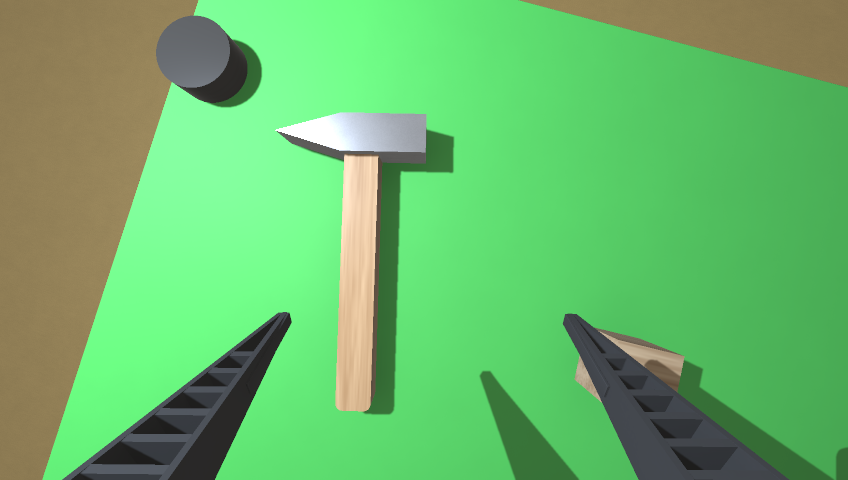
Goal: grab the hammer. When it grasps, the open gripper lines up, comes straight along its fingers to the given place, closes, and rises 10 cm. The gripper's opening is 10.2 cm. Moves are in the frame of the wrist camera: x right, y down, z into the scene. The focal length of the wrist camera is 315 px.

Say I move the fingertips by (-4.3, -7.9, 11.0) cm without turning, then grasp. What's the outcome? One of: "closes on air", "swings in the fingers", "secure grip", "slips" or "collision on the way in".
secure grip

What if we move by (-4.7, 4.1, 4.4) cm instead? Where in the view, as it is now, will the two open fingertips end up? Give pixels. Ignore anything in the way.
(236, 375) and (434, 377)

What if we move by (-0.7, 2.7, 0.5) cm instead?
(278, 381) and (539, 383)

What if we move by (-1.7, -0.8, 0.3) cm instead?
(250, 293) and (515, 294)

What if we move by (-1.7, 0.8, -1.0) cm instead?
(231, 347) and (527, 349)
